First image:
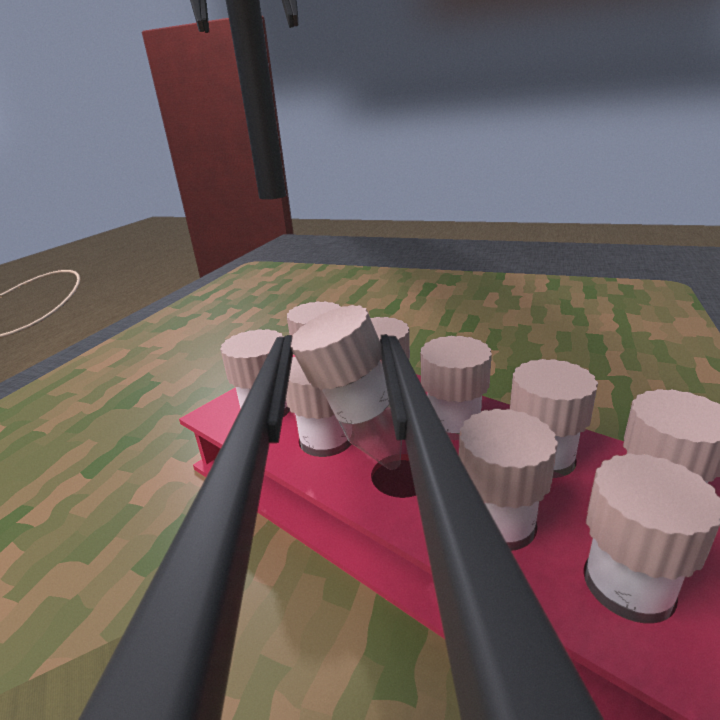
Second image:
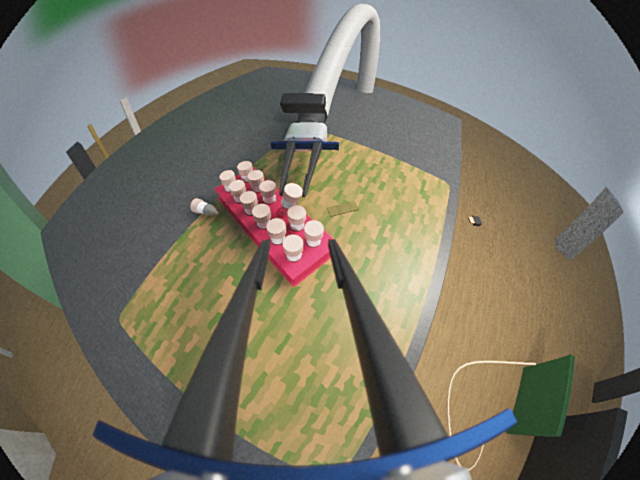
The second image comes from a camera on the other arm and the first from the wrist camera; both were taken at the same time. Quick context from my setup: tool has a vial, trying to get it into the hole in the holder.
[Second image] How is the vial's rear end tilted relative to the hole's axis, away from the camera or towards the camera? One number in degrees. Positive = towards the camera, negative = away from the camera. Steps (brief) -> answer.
Lower end at (283, 214)
50 mm back along its center line: (293, 191)
If it were straight, that would be at (281, 189)
The difference has a component of 2.4 px towards the camera
At about 0.54 px/mm, that's 2.4 / 0.54 = 4.4 mm
Its rear end leans asin(4.4 / 50) = 5° that way, so its lower end points away from the camera
Answer: 5

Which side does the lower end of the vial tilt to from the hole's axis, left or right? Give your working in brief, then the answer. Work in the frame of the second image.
Lower end at (283, 214)
50 mm back along its center line: (293, 191)
If it were straight, that would be at (281, 189)
The difference has a component of 11.4 px right
At about 0.79 px/mm, that's 11.4 / 0.79 = 14.4 mm
Its rear end leans asin(14.4 / 50) = 17° that way, so its lower end points left
Answer: left

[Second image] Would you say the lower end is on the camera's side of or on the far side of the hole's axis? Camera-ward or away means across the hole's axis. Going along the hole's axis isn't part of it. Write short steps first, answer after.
The second image: lower end at (283, 214), hole at (282, 212)
The first image: lower end at (393, 464), hole at (402, 474)
Let g be the gap along the axis, d the offset away from the second image's camera, and s the offset to the right in the second image
s ≈ 1.2 mm
In the second image it looks -2.9 mm out along the axis: 0.65 g + 0.76 d = -2.9
In the first image it looks 3.2 mm out along the axis: 0.74 g - 0.63 d - 0.24 s = 3.2
Solving: g = 0.8 mm, d = -4.5 mm
Answer: camera's side
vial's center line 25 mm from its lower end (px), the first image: (365, 405)
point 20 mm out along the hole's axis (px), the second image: (281, 203)
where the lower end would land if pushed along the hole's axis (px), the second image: (283, 214)
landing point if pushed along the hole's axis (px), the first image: (393, 466)
